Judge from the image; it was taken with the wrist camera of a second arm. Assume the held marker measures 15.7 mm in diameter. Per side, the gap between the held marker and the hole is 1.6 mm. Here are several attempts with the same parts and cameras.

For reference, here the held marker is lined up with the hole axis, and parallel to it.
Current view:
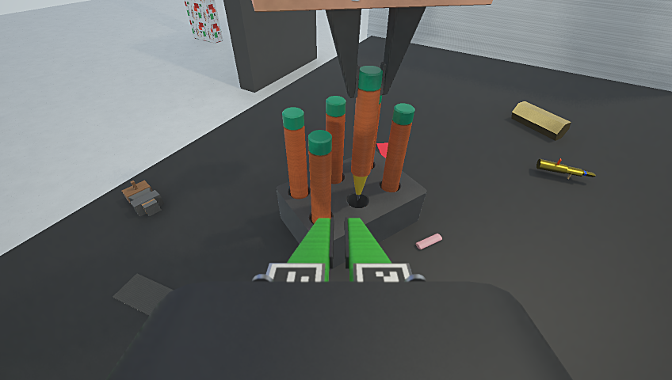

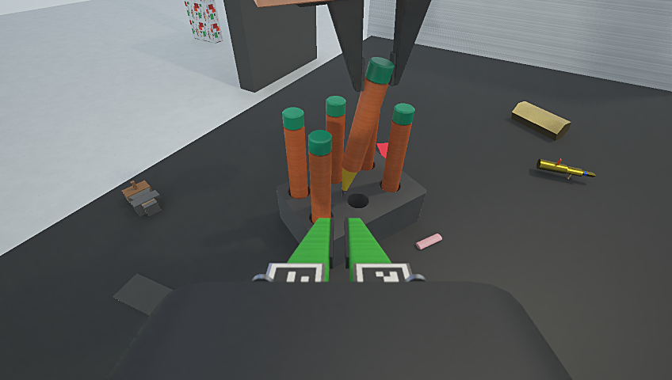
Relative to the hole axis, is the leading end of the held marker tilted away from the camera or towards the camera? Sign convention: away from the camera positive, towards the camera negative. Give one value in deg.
-1

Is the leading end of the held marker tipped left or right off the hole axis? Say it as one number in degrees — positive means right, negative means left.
-10

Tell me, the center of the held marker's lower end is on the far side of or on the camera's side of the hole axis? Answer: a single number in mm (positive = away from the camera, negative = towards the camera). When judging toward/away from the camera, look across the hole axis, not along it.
-5.2

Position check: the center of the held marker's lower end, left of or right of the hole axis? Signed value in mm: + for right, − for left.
-13.5
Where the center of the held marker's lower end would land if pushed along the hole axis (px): (342, 202)
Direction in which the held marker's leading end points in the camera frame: [-0.21, 0.73, 0.65]

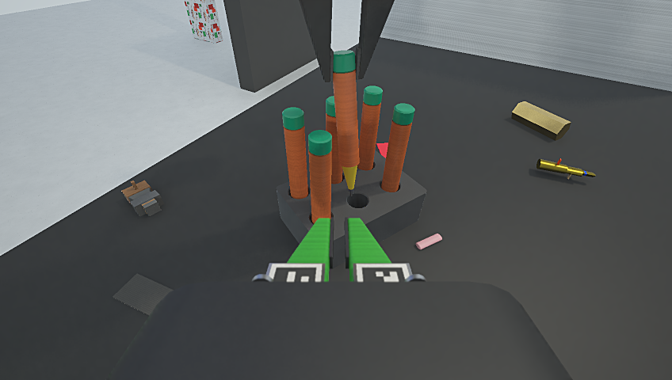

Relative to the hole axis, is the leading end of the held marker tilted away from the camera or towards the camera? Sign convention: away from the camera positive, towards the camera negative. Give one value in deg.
-7

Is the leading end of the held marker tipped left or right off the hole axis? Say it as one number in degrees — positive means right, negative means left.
7

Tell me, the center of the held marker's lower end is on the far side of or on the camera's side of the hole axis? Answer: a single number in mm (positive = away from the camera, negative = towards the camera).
-3.5

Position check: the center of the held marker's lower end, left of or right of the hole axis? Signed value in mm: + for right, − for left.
-5.7
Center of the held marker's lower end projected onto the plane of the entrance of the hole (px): (351, 202)
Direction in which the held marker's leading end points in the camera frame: [0.07, 0.82, 0.56]

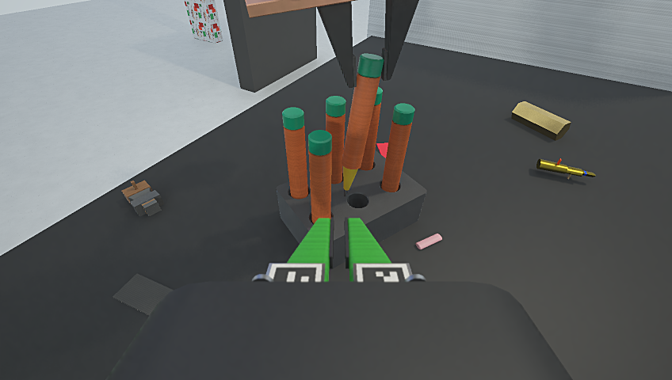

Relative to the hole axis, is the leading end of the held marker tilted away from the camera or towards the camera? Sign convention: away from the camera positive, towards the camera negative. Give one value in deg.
-6

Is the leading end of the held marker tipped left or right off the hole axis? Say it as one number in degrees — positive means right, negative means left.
-6

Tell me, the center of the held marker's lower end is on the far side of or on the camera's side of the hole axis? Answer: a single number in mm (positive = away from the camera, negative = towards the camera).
-3.4

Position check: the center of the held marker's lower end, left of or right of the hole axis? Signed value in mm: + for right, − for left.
-11.3
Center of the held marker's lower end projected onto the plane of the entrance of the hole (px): (344, 201)
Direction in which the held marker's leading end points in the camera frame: [-0.14, 0.79, 0.59]

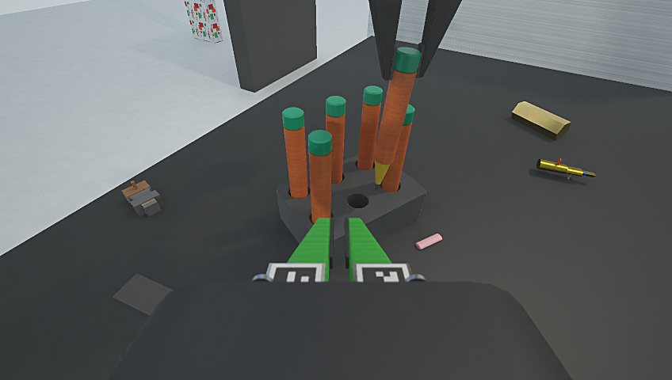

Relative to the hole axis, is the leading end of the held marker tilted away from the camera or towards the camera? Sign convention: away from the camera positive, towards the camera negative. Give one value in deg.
-2

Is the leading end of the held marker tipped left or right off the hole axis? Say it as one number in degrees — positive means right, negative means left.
-4

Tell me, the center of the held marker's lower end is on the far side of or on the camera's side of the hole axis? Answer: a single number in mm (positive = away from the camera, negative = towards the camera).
3.1

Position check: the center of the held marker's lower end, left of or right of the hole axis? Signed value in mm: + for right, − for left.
14.7
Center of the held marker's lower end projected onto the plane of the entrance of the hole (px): (374, 199)
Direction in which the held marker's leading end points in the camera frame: [-0.10, 0.75, 0.66]

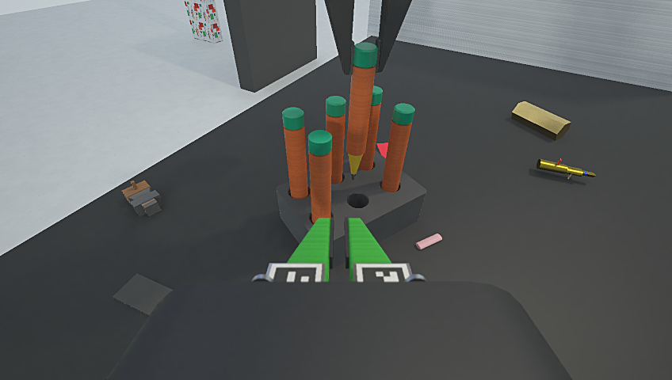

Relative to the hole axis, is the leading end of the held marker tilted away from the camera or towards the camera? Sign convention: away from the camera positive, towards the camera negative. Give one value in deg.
2

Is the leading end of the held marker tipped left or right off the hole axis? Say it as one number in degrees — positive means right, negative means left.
-1

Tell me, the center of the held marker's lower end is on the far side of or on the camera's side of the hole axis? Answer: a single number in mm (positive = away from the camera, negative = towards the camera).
14.6

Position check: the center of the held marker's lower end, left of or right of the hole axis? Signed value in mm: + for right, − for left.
-5.8
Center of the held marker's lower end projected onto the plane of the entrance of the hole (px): (352, 188)
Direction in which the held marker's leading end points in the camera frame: [-0.04, 0.71, 0.70]

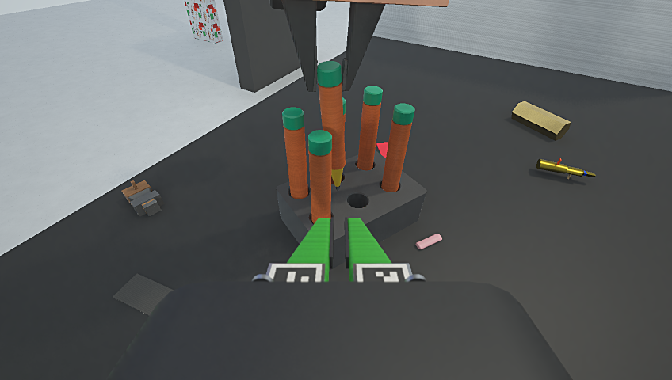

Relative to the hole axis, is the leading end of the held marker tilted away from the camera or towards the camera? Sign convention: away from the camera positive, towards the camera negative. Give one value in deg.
4

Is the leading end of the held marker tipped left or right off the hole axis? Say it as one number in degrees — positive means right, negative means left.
4

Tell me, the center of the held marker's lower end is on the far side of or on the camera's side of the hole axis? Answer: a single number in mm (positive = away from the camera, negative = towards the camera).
7.6

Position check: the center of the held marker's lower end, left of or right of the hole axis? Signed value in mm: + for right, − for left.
-18.0
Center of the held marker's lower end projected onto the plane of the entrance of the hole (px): (337, 192)
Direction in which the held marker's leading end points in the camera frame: [0.05, 0.70, 0.72]

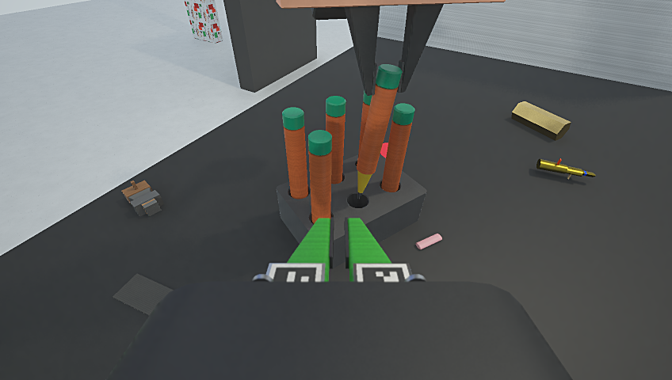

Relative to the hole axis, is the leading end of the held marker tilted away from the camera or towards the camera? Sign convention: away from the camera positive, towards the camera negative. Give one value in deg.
-3

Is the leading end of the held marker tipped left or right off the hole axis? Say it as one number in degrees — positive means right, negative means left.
-6

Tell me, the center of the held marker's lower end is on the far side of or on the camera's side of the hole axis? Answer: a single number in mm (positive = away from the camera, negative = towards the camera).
1.9

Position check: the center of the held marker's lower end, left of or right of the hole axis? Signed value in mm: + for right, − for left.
0.7
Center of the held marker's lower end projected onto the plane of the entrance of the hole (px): (358, 198)
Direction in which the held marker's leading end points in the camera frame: [-0.14, 0.75, 0.64]
